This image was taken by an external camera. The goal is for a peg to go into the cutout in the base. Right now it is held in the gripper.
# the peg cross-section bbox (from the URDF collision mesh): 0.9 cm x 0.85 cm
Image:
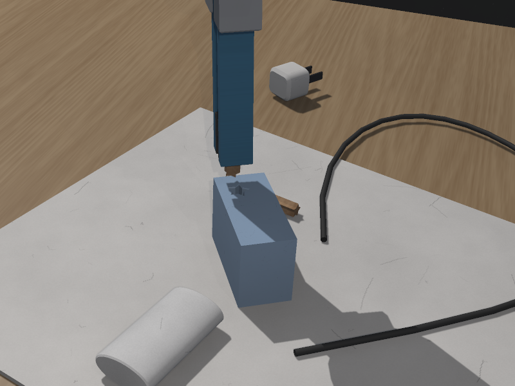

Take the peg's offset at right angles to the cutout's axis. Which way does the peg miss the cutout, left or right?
left

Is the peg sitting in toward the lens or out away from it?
out

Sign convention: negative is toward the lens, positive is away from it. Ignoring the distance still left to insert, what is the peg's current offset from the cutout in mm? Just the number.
8

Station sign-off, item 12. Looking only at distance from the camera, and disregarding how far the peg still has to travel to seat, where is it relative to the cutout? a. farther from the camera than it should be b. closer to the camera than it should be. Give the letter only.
a
